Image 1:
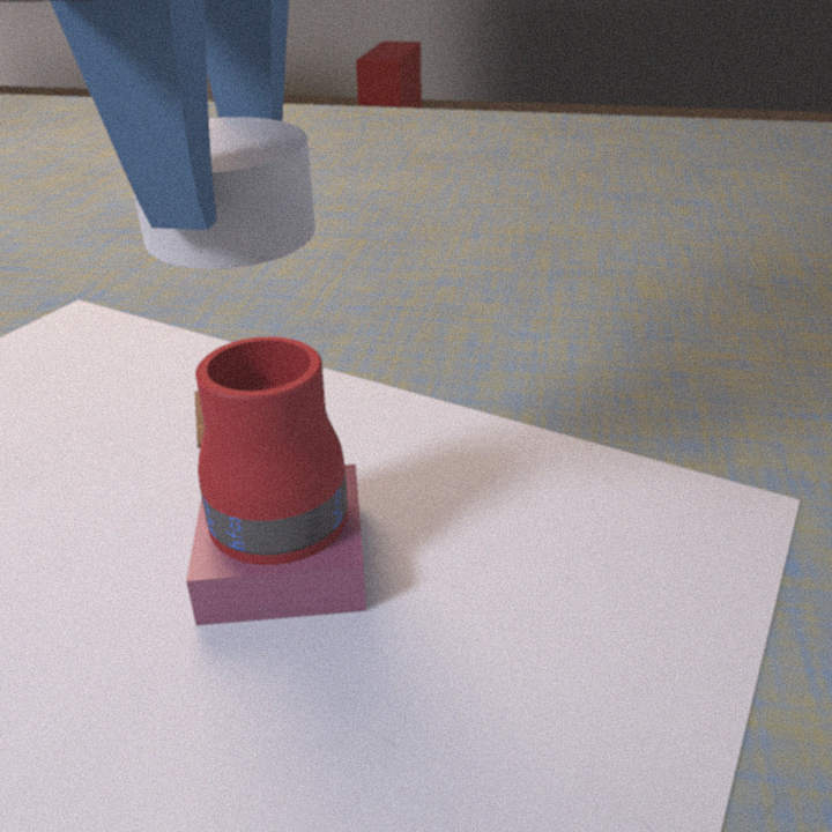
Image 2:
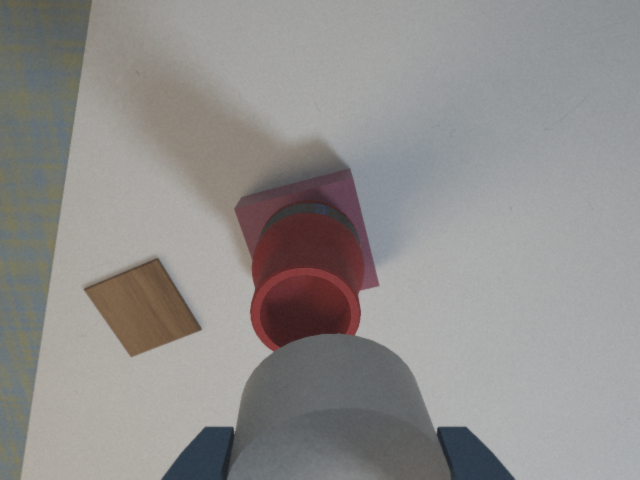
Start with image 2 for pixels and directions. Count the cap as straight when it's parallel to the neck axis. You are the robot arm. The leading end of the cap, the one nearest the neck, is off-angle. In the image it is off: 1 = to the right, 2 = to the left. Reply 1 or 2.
2

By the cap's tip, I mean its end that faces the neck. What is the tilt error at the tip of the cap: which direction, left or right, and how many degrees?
Left, 3°

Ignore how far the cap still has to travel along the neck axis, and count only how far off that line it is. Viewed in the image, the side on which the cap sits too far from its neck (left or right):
Right

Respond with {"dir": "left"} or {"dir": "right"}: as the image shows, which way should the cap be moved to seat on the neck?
{"dir": "left"}

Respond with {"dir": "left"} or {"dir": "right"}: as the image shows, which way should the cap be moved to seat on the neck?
{"dir": "left"}
